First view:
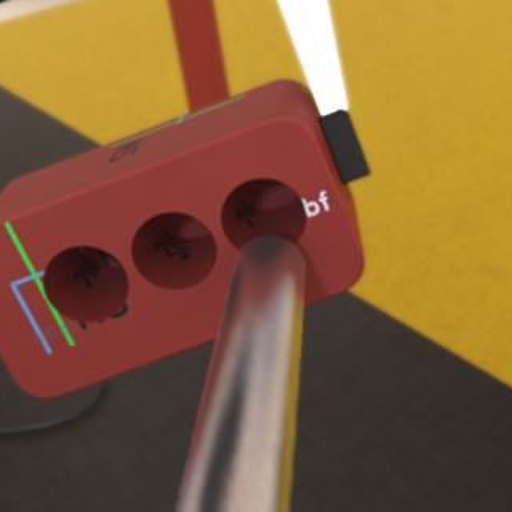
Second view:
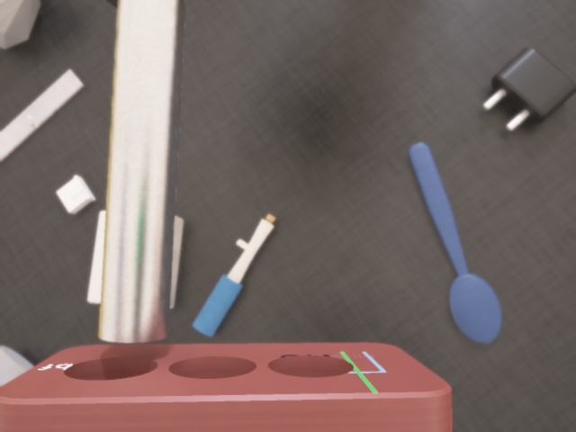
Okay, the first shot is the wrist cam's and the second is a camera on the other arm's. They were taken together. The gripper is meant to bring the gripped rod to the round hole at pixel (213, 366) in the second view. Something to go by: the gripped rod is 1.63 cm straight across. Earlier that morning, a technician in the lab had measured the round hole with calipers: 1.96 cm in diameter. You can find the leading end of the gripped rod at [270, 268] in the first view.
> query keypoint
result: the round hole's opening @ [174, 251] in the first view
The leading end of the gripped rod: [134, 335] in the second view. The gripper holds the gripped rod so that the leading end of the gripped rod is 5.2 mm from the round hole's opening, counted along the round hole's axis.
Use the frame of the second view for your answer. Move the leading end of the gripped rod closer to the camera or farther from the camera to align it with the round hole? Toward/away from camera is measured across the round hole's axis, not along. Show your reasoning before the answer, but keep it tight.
The second view: tip at [134, 335], round hole at [213, 366]
The first view: tip at [270, 268], round hole at [174, 251]
Let g be the gap along the axis, d the offset away from the second view's camera, and s the offset to the right in the second view
s ≈ -18.1 mm
In the second view it looks 7.8 mm out along the axis: 0.97 g + 0.24 d + 0.02 s = 7.8
In the first view it looks 21.6 mm across the axis (right is positive): 0.75 d - 0.67 s = 21.6
Solving: g = 5.3 mm, d = 12.6 mm
Answer: Closer

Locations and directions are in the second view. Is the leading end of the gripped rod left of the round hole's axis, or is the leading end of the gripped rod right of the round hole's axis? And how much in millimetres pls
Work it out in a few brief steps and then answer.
Tip at [134, 335], round hole at [213, 366]
Gap along the axis ≈ 5.2 mm
Pushed straight in, it lands at [133, 356]
Its miss has a component of 79.6 px left
Scale that way ≈ 4.4 px/mm
Offset = 79.6 / 4.4 = 18.1 mm
Answer: Left, 18.1 mm

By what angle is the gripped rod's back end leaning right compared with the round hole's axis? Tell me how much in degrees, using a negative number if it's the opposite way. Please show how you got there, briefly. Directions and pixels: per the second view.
Tip at [134, 335]
50 mm back along its center line: [145, 130]
If it were straight, that would be at [139, 131]
The difference has a component of 6.4 px right
At about 4.22 px/mm, that's 6.4 / 4.22 = 1.5 mm
Its back end leans asin(1.5 / 50) = 2° that way, so its tip points left
Answer: 2

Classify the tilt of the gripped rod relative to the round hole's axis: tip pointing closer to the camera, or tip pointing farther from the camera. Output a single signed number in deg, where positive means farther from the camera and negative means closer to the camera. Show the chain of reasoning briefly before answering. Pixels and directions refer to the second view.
If it were straight, the gripped rod would be seen about 79° from end-on
It's seen about 78° from end-on
Its back end leans 79 - 78 = 1° closer to the camera, so its tip points farther from the camera
Answer: 1
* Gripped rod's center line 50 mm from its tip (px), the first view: [250, 397]
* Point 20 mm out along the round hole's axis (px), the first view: [161, 292]
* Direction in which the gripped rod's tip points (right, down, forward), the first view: [-0.02, -0.29, 0.96]
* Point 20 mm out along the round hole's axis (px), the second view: [214, 277]
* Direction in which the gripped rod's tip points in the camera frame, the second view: [-0.04, 1.00, -0.04]
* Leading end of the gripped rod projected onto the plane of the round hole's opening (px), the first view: [270, 258]
